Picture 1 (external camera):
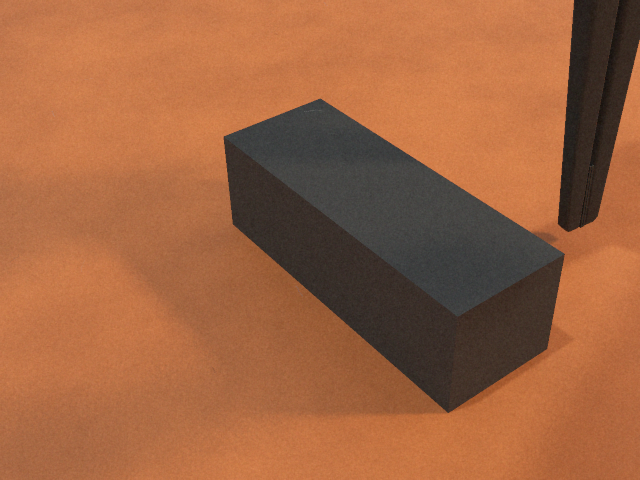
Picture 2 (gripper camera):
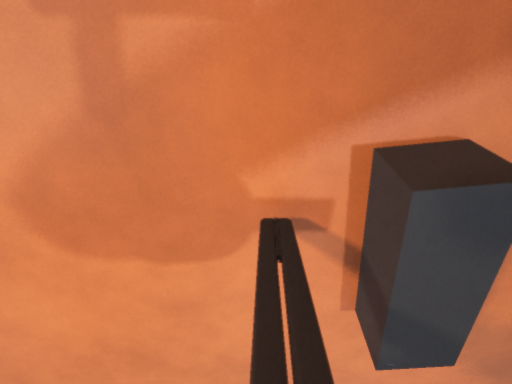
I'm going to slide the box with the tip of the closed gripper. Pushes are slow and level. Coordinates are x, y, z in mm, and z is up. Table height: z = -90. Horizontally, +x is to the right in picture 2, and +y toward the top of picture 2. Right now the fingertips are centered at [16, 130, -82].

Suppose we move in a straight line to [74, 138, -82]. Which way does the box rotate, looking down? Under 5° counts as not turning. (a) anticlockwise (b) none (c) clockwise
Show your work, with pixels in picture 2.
The push goes from [275, 221] to [410, 206].
In picture 2, it goes mostly right.
The center of mass is at [417, 266]. Projected to the push's height, it's at [407, 251].
The push's line passes above the center of mass.
Pushing right, above the center of mass, turns it clockwise.
Answer: c

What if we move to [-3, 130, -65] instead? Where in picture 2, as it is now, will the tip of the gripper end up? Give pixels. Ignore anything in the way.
[232, 246]
